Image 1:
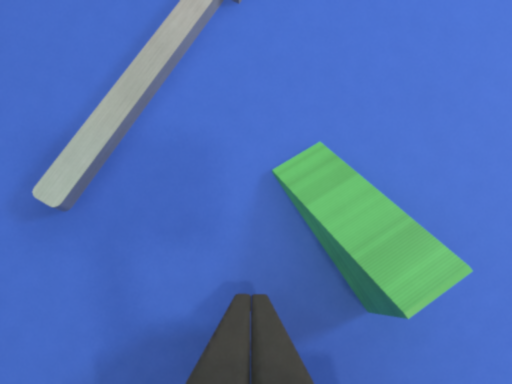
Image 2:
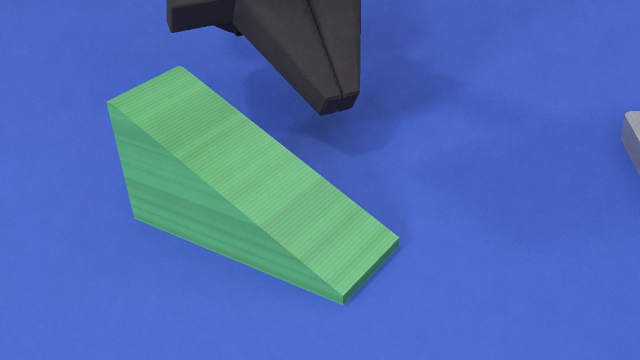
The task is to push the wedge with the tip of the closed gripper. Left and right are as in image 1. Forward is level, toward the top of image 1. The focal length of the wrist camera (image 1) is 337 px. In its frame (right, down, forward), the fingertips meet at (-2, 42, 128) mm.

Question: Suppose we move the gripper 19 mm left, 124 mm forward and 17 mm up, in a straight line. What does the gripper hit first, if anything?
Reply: Nothing

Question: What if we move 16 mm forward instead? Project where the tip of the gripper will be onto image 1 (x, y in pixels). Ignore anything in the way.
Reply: (251, 260)

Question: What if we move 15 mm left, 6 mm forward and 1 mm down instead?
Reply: (211, 288)

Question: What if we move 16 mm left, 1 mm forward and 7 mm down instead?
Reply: (211, 299)
